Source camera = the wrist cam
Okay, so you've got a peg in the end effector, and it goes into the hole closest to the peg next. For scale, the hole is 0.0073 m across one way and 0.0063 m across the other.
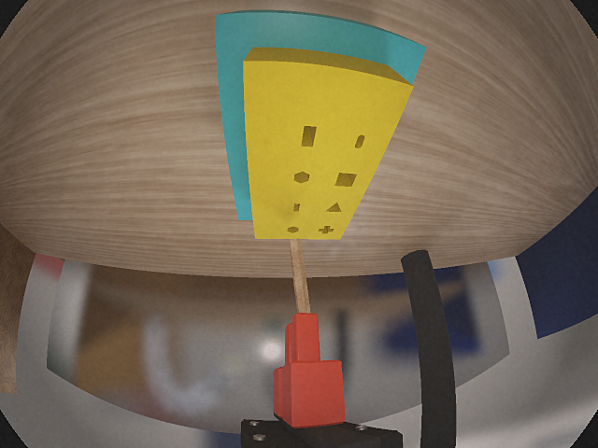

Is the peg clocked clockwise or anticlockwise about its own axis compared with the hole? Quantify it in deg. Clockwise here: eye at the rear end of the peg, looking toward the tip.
Hard to tell from this view: somewhere between 23° clockwise and 13° anticlockwise. I'd look again from closer, or from another side.
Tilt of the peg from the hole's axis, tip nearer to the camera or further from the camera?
Nearer
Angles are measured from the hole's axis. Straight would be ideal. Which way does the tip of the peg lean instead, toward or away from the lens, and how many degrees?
Toward the lens, 20°
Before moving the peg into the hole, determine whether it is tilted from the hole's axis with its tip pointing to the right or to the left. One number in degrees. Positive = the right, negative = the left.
-4
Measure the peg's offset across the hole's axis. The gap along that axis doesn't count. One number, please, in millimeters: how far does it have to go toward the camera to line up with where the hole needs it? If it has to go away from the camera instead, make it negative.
-4.0 mm
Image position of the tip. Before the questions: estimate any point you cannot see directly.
(294, 239)
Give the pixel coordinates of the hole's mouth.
(292, 229)
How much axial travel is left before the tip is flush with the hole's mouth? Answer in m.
0.0088 m
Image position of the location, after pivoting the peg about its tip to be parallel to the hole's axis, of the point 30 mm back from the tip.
(297, 294)
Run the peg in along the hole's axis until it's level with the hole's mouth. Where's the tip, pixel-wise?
(294, 225)
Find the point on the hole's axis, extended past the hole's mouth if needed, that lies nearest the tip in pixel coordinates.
(293, 243)
